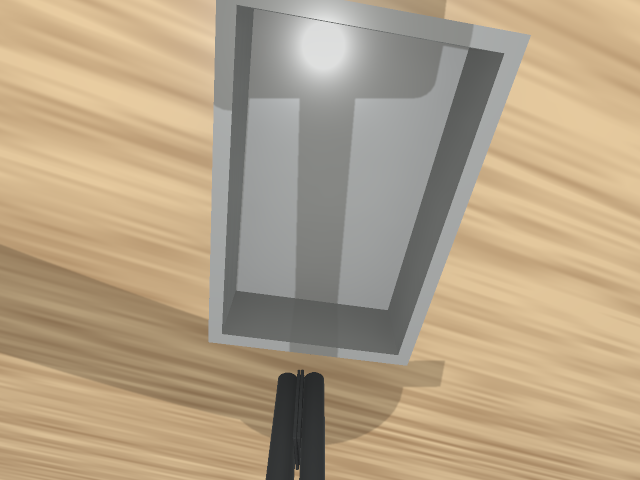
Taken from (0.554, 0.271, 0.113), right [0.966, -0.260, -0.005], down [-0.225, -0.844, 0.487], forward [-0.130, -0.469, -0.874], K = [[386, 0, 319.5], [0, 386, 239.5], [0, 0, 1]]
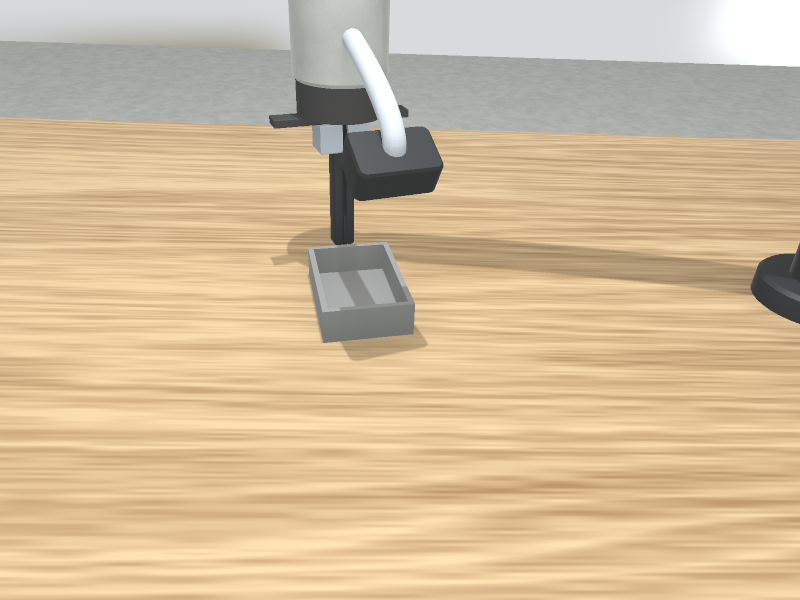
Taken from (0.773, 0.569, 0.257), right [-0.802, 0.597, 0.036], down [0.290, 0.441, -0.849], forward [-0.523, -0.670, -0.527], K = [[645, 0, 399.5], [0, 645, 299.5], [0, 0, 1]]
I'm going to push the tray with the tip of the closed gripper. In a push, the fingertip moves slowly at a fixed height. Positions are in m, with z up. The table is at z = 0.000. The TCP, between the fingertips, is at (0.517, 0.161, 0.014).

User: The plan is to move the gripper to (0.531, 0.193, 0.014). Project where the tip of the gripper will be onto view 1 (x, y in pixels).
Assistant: (314, 311)

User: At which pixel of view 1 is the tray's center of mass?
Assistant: (334, 196)

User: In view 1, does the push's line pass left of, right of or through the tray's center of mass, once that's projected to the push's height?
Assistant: Through it

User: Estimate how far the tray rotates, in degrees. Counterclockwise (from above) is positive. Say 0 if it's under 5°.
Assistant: 0
